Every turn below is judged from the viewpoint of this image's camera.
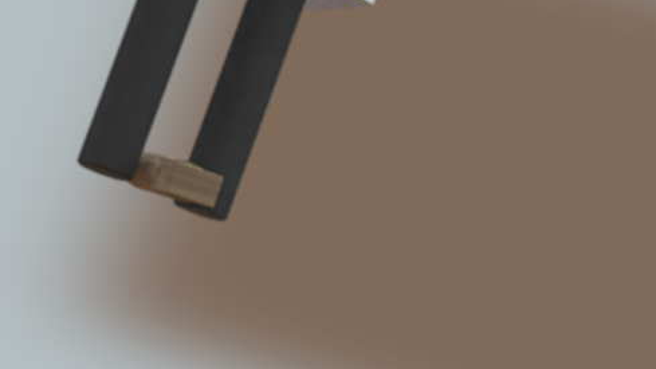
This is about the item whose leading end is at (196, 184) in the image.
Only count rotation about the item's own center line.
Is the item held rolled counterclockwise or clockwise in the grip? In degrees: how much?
4° counterclockwise
